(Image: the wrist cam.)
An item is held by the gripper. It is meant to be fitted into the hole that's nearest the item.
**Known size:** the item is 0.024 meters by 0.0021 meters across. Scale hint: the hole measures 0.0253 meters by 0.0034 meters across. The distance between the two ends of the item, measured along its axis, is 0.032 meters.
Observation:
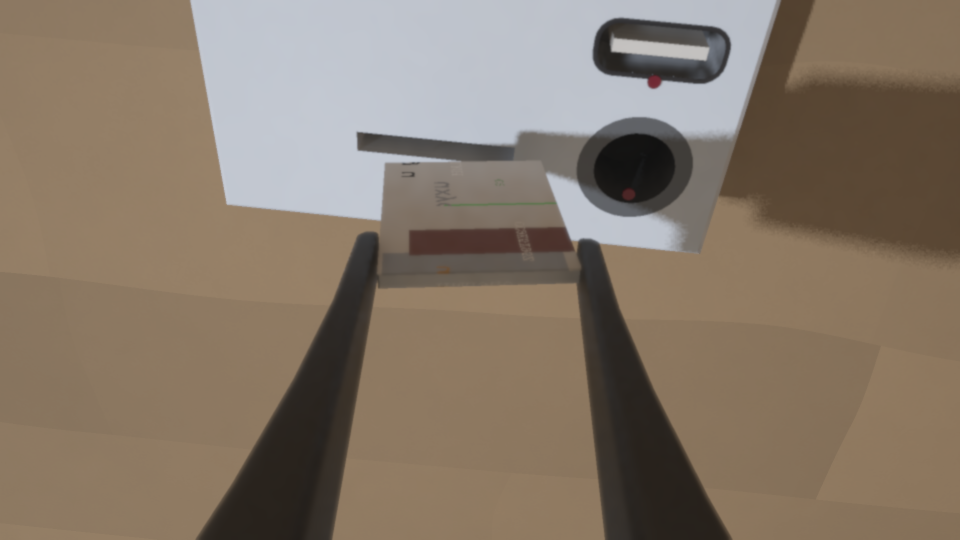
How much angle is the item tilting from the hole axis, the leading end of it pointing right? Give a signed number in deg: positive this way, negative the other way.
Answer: -8
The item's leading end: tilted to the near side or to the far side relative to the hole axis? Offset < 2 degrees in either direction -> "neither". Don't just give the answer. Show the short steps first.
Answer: If it were straight, the item would be seen about 31° from end-on
It's seen about 24° from end-on
Its tail end leans 31 - 24 = 7° to the near side, so its leading end points to the far side
Final answer: Far side
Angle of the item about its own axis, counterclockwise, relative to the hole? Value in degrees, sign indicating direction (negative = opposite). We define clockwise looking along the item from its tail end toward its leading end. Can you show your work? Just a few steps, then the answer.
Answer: Across its leading end, its midline runs from (385, 168) to (540, 166)
Matched to the hole, that would run from (385, 165) to (539, 169)
So it's rolled about 3° counterclockwise
Final answer: 3
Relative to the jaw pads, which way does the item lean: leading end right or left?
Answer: Left
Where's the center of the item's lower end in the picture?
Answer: (463, 167)
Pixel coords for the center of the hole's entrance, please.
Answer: (435, 149)
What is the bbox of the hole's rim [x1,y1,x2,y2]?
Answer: [356, 131, 514, 166]
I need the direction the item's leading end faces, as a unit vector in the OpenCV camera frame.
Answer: [-0.08, -0.53, 0.84]
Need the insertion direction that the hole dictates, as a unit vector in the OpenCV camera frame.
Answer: [0.09, -0.61, 0.78]
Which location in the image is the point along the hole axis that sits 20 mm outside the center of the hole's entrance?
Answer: (415, 218)
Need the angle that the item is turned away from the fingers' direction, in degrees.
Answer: 9
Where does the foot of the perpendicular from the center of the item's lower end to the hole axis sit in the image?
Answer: (430, 164)
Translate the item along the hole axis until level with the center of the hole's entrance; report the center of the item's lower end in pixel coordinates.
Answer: (466, 151)
